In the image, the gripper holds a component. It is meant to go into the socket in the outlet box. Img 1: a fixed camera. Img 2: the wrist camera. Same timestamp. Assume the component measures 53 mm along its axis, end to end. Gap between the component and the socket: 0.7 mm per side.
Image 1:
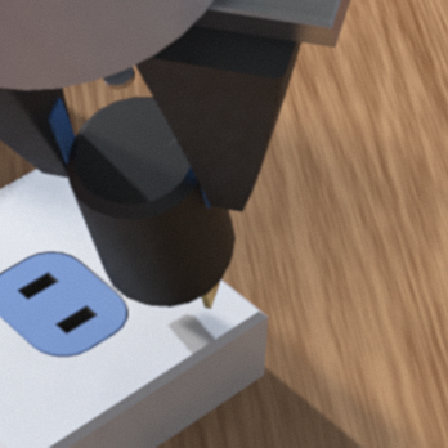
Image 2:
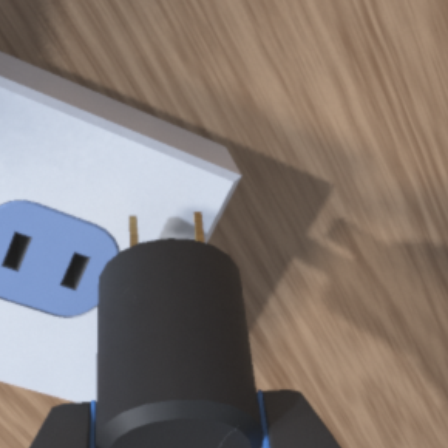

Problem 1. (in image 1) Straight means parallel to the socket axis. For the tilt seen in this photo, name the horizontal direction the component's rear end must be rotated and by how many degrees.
Right, 12°

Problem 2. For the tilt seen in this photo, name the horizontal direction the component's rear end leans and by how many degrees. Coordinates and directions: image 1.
Left, 12°

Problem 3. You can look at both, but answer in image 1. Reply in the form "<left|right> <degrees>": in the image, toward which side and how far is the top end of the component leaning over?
left 12

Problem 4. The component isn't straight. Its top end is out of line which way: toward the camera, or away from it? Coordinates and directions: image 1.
toward

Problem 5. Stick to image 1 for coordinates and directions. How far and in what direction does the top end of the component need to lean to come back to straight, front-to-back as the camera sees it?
16° away from the camera

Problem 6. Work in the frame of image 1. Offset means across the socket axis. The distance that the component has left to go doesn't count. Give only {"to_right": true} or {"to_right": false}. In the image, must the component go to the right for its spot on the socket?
{"to_right": false}

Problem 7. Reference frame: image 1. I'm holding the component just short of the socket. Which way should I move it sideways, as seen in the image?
Left.

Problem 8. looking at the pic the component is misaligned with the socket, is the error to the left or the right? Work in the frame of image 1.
to the right

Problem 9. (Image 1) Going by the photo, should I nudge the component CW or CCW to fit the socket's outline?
Nudge it 29° CW.

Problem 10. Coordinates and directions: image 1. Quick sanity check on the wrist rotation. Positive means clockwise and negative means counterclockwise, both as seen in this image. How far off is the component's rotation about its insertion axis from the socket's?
-29°

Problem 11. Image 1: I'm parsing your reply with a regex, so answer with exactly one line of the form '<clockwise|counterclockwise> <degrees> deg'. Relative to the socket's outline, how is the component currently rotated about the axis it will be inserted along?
counterclockwise 29 deg

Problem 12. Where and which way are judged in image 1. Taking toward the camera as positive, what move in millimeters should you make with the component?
-1 mm
